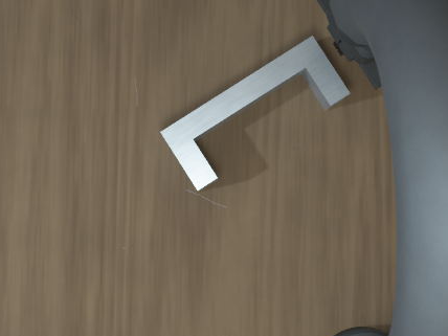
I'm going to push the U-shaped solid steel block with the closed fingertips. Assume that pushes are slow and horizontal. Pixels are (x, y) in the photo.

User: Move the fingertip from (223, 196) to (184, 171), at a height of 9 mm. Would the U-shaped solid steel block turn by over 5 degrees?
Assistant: Yes
